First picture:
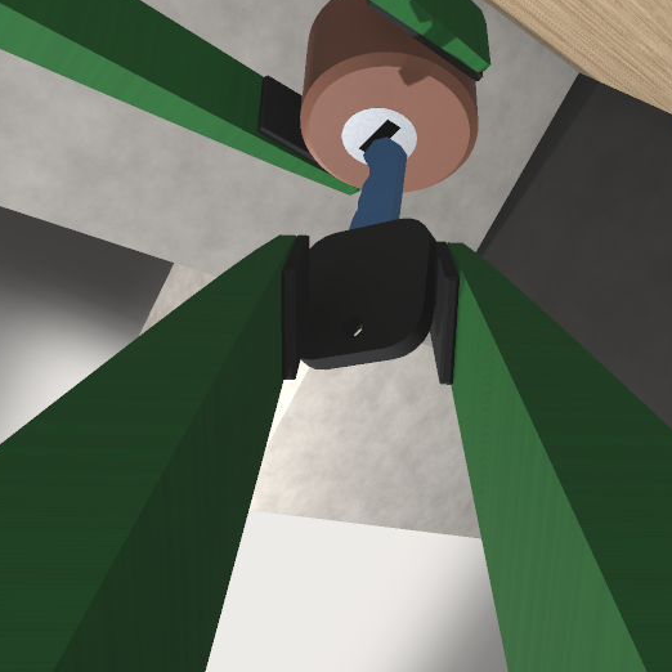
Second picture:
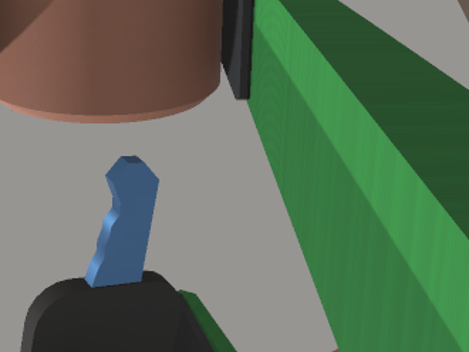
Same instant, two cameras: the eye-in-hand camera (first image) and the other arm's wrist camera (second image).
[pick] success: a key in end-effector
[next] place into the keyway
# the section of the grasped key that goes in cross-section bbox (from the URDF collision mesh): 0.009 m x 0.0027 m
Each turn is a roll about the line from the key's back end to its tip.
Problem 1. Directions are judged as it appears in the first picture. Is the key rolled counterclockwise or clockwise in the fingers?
Counterclockwise
